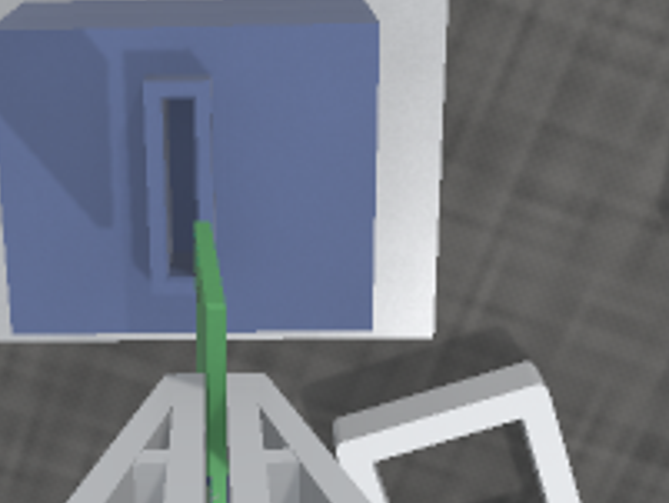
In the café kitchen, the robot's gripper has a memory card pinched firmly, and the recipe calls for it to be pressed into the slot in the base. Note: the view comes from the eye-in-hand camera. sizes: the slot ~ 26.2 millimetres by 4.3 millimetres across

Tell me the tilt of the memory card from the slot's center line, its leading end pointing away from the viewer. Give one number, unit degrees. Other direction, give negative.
+1.1
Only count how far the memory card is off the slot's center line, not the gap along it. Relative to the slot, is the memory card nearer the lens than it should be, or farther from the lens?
Farther
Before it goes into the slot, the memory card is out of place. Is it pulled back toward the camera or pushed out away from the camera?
Pushed out
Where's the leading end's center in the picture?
[203, 308]
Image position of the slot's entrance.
[179, 191]
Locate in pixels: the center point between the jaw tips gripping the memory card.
[215, 411]
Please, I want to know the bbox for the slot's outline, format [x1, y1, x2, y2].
[161, 98, 197, 278]
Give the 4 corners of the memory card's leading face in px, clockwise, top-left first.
[194, 221], [210, 221], [212, 391], [197, 391]
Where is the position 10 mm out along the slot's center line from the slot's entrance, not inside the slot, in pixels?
[176, 210]
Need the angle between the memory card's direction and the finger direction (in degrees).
5.6°
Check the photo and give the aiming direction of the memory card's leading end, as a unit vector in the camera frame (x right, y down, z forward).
[-0.04, -0.35, 0.94]
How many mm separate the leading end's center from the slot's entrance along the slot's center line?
17.0 mm
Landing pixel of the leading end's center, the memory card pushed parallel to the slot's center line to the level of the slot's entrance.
[207, 267]
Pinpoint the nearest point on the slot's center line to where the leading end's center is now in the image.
[173, 226]
